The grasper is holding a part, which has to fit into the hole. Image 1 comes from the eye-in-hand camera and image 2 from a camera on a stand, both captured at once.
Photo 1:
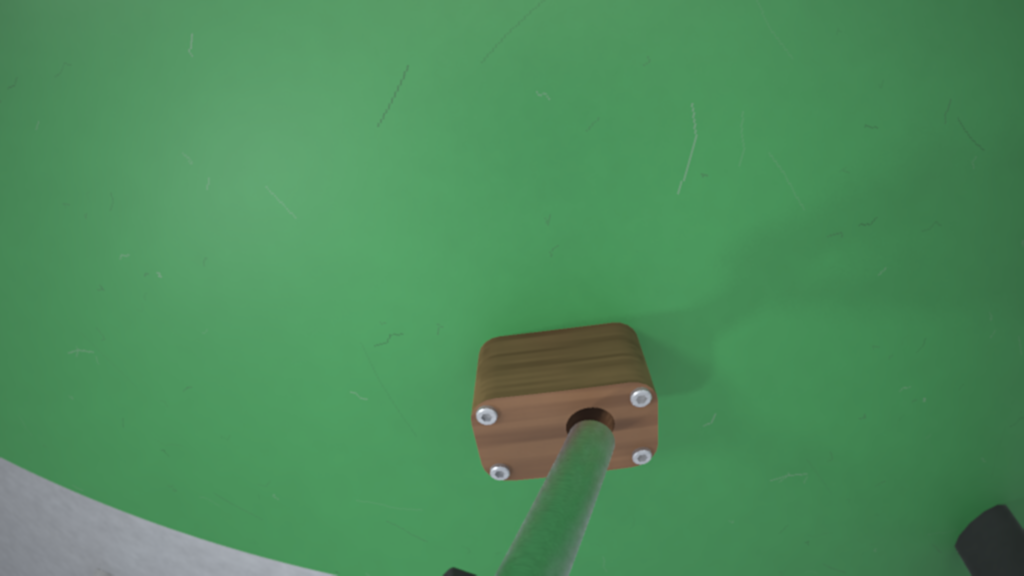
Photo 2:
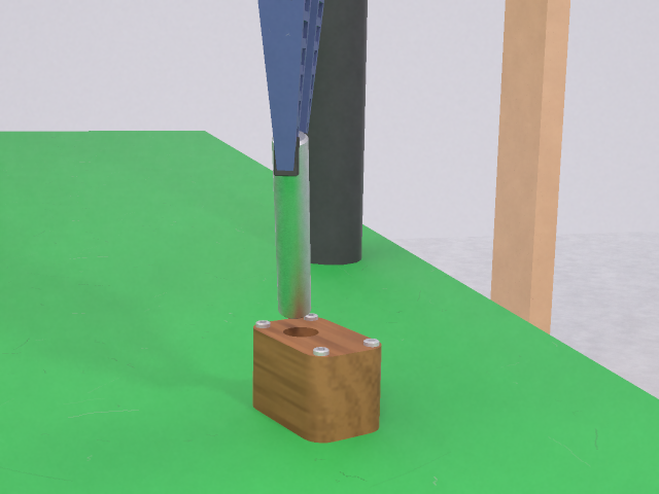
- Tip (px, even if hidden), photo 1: (592, 439)
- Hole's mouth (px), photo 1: (590, 426)
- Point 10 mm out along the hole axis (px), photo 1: (593, 448)
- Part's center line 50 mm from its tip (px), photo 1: (544, 550)
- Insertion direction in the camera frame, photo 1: [0.01, -0.44, 0.90]
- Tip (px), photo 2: (294, 310)
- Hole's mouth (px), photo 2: (300, 332)
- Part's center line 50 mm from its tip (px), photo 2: (291, 207)
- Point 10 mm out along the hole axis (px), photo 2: (301, 309)
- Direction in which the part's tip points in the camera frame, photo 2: [0.00, 0.85, 0.52]
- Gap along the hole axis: 10 mm
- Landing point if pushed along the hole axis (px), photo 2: (294, 333)
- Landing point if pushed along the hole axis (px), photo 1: (589, 418)

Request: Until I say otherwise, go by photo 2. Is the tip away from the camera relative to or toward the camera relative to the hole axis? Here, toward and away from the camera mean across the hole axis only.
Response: Toward

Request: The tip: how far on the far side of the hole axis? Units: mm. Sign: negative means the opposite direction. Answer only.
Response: -2

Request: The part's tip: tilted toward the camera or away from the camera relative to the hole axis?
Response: Away

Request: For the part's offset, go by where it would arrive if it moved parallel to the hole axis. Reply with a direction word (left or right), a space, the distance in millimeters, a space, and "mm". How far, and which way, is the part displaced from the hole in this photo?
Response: left 3 mm
